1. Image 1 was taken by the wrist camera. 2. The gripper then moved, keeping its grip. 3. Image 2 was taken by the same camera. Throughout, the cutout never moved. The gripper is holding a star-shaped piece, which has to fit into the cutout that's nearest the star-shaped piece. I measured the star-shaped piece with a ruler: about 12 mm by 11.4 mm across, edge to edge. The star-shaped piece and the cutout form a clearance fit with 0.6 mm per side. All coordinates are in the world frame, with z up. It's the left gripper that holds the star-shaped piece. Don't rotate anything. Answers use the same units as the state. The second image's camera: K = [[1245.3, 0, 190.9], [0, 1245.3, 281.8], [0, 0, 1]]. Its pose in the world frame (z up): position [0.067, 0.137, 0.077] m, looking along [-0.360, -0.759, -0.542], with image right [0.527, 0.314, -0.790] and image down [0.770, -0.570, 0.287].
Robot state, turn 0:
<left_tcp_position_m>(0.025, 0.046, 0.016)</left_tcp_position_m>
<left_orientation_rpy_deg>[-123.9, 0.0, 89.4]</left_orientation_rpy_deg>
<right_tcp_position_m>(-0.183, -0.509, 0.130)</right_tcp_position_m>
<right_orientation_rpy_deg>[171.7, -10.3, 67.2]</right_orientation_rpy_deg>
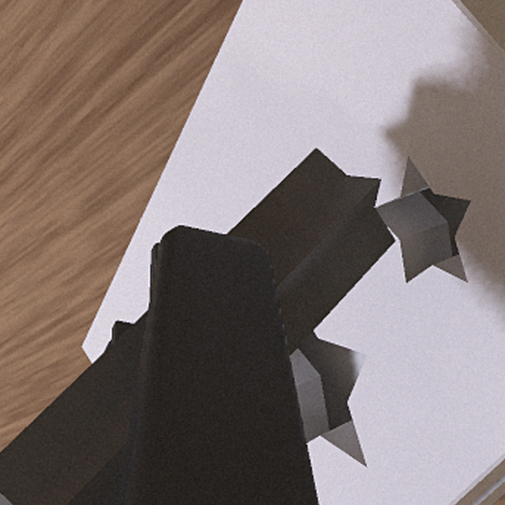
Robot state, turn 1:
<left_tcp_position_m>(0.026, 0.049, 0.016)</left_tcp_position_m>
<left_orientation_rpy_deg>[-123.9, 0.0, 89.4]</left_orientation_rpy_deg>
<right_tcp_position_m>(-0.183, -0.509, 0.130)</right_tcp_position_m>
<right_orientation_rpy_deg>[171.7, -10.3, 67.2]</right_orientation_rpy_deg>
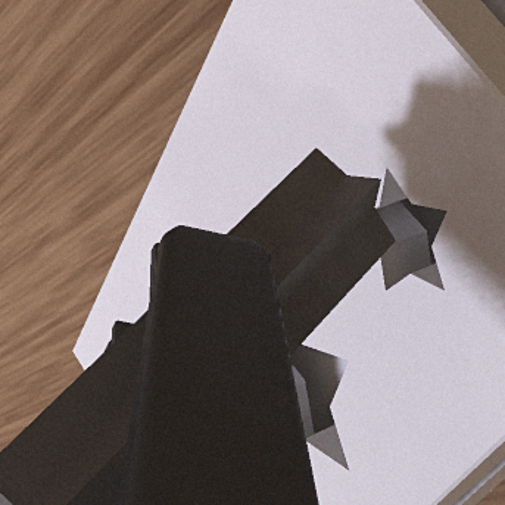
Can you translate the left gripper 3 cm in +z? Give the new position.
(0.026, 0.049, 0.046)
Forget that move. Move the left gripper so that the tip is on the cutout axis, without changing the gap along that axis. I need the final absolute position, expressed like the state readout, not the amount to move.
(0.029, 0.043, 0.016)
